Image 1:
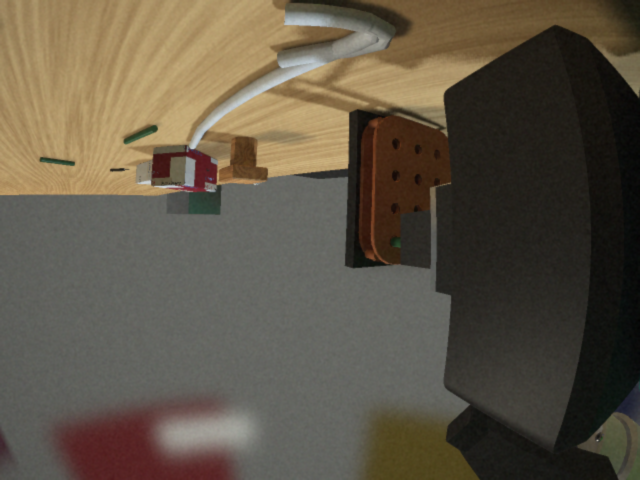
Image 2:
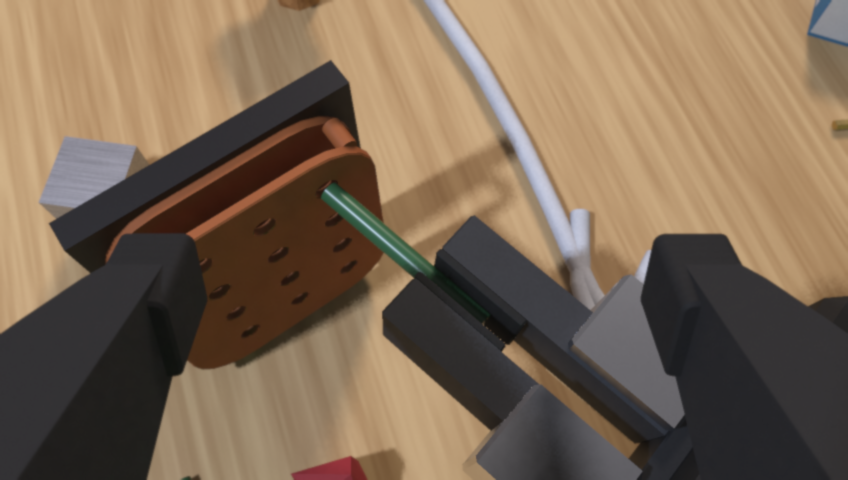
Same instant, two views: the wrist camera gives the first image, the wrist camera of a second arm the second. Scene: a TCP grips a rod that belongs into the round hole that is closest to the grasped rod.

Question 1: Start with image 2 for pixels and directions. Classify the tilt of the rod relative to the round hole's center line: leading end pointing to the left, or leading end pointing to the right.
Left
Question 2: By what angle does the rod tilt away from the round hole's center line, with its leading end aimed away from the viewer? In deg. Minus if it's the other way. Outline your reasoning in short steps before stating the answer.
If it were straight, the rod would be seen about 64° from end-on
It's seen about 71° from end-on
Its rear end leans 71 - 64 = 7° away from the viewer, so its leading end points toward the viewer
Final answer: -7
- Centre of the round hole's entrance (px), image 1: (394, 241)
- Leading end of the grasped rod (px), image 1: (394, 242)
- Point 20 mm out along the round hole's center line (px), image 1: (421, 245)
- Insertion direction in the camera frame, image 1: [-0.48, -0.09, 0.87]
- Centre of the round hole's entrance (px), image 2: (326, 189)
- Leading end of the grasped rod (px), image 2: (328, 191)
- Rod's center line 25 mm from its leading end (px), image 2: (403, 254)
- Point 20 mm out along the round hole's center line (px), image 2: (371, 249)
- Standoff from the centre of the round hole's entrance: 0.8 mm
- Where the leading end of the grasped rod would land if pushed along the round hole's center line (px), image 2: (327, 188)
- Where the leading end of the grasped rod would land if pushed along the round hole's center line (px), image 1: (393, 241)
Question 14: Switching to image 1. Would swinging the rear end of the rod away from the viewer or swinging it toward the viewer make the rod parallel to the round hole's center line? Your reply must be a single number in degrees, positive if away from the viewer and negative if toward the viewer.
14
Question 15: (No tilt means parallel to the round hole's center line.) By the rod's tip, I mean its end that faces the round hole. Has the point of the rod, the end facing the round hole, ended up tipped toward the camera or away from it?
Away from it
